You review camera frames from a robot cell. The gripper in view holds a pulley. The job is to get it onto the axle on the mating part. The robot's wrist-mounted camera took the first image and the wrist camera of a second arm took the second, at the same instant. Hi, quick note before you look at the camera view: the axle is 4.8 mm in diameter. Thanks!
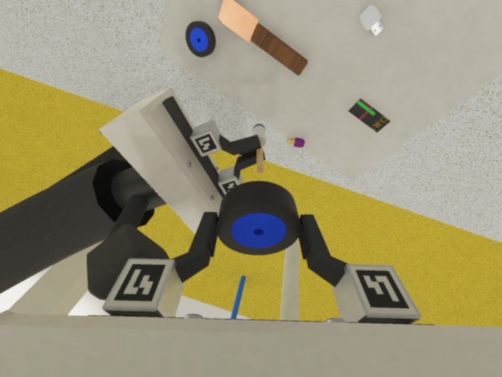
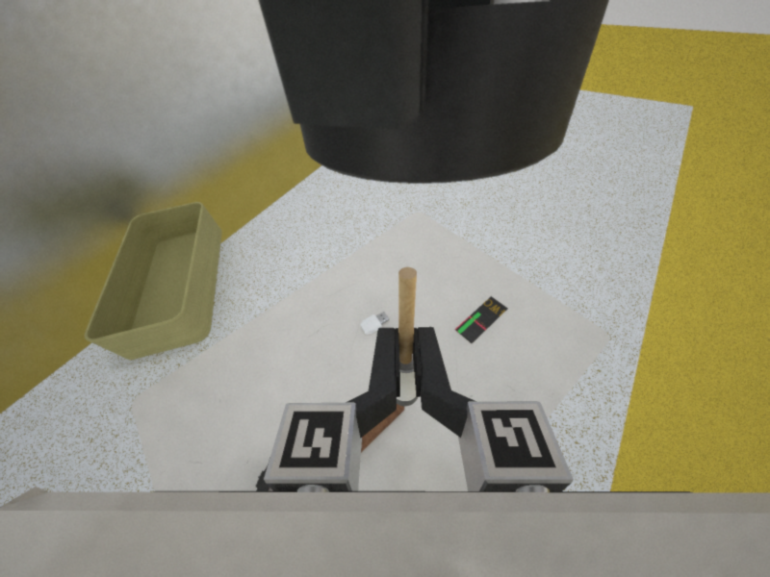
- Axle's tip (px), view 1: (260, 170)
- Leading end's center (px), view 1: (257, 209)
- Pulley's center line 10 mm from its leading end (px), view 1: (258, 223)
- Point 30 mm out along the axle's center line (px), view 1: (261, 201)
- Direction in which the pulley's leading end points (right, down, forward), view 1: [0.00, -0.63, 0.78]
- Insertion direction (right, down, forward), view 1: [0.02, -0.66, 0.76]
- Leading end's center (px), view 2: (427, 137)
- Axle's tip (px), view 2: (407, 272)
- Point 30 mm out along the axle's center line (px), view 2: (410, 150)
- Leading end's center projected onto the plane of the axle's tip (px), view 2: (418, 280)
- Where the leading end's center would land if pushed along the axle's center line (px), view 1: (257, 174)
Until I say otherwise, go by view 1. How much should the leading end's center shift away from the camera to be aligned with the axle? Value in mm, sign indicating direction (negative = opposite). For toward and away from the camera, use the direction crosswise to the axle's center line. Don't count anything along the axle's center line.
-3
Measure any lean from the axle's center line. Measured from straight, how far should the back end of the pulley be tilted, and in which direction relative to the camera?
2°, away from the camera
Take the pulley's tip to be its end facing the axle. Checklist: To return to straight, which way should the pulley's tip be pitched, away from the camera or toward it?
The tip should be pitched 2° toward the camera.
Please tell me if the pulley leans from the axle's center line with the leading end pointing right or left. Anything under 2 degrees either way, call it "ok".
ok
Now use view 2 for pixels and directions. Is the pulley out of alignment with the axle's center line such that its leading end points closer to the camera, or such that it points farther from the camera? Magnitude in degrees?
1 degree closer
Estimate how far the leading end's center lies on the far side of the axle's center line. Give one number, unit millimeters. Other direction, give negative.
-3
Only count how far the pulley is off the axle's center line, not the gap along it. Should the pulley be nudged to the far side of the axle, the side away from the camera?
Yes
